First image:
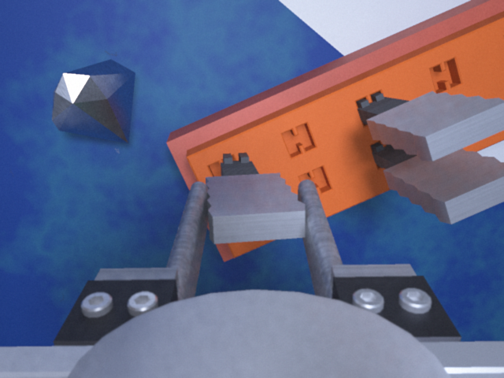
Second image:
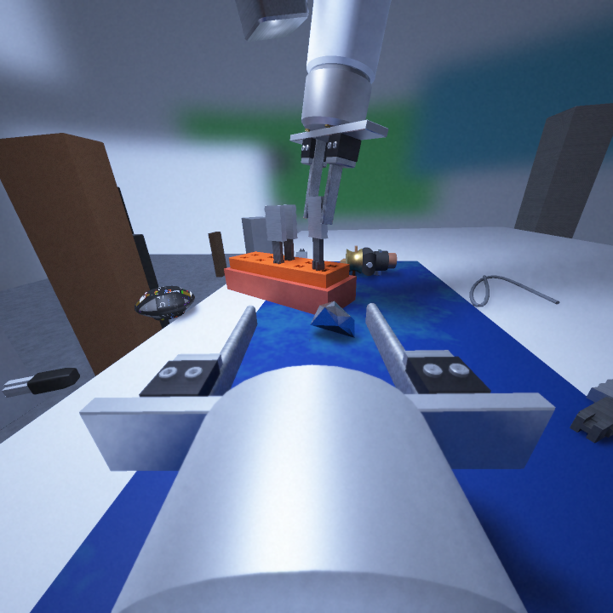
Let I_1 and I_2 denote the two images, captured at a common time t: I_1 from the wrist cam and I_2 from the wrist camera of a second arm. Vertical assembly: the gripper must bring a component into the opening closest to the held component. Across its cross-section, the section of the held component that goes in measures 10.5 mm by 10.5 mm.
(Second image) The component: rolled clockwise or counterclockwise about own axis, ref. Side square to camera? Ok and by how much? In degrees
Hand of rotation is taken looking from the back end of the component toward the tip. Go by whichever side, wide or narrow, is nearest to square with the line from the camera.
Unclear from this view: probably between 14.0° counterclockwise and 67.0° counterclockwise. A closer look or another angle would help.

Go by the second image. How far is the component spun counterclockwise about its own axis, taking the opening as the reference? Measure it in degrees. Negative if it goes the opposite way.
-21.1
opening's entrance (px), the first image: (226, 172)
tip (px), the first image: (234, 164)
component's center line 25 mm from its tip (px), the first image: (240, 178)
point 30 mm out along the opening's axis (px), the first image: (231, 191)
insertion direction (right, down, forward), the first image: [-0.11, -0.26, 0.96]
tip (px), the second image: (318, 269)
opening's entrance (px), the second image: (322, 269)
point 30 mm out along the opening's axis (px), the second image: (322, 243)
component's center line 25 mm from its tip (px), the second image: (318, 247)
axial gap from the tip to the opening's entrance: 0 mm
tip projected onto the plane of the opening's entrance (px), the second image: (318, 269)
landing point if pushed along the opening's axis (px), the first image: (234, 164)

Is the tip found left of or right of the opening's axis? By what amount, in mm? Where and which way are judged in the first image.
4 mm right
